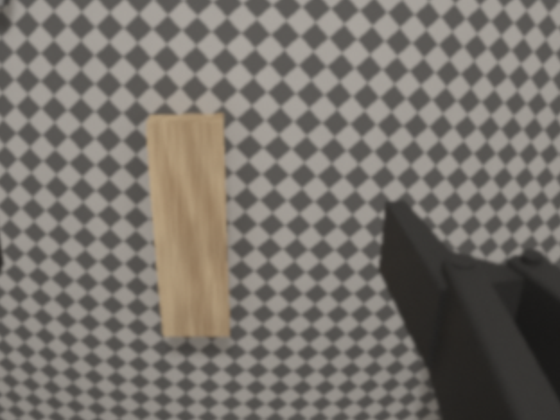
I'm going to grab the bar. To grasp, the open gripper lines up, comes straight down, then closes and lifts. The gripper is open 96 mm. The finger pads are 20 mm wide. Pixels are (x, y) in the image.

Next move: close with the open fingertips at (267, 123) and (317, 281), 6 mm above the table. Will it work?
No.
